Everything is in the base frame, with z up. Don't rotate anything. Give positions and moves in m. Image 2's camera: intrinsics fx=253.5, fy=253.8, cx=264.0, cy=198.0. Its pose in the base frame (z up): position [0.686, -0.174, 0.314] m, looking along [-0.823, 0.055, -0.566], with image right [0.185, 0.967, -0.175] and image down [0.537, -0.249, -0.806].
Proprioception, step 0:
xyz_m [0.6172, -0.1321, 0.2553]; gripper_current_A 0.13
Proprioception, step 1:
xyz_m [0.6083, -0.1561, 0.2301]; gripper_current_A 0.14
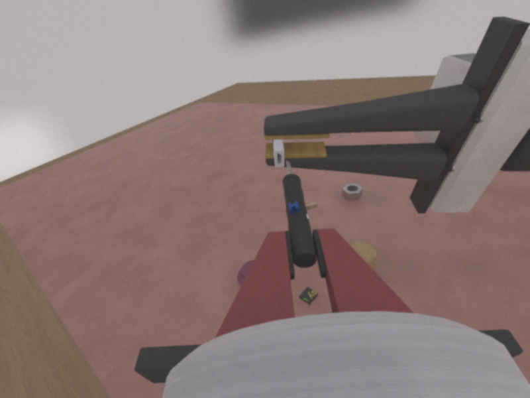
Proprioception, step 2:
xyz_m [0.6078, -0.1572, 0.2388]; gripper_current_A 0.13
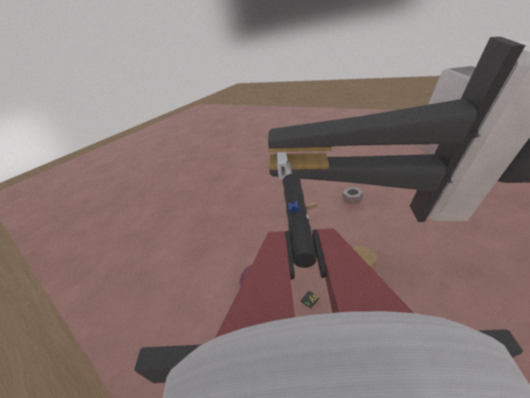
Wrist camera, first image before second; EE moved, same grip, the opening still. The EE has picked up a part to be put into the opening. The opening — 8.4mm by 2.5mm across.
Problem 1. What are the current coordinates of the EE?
[0.6078, -0.1572, 0.2388]
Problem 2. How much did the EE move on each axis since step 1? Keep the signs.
[-0.0005, -0.0011, 0.0087]
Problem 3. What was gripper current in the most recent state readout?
0.13 A
